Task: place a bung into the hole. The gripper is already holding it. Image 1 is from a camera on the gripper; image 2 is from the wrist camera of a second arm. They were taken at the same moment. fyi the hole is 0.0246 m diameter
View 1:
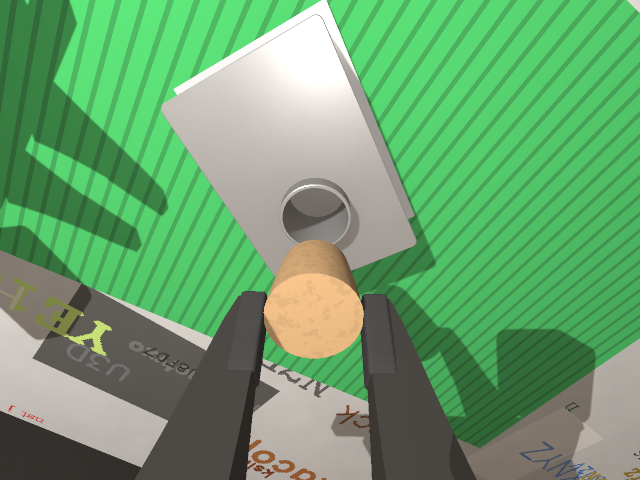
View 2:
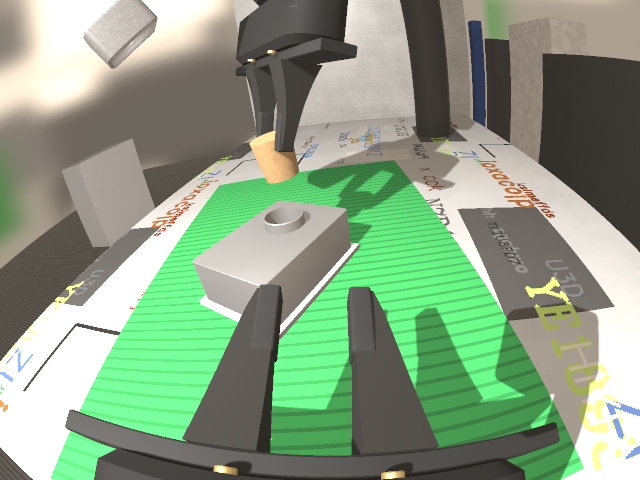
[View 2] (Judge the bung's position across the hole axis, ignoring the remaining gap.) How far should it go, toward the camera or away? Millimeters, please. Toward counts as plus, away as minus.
+2.5 mm

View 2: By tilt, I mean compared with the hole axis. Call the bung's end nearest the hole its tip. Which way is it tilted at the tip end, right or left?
right

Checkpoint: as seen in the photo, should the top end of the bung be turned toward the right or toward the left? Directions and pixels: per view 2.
right

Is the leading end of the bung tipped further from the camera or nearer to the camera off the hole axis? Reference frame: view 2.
further

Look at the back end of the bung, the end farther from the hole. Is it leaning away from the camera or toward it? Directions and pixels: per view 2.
Toward it
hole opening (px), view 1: x=315, y=218
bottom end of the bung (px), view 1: x=315, y=270
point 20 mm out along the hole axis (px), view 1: x=314, y=246
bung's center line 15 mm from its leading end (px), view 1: x=314, y=294
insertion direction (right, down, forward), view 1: [0.01, -0.50, 0.87]
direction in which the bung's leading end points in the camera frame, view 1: [0.00, -0.37, 0.93]
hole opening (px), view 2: x=282, y=214
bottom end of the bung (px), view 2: x=282, y=175
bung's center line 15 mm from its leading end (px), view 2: x=275, y=153
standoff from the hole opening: 25.7 mm
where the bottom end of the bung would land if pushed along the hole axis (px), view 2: x=290, y=211
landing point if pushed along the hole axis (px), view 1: x=316, y=232
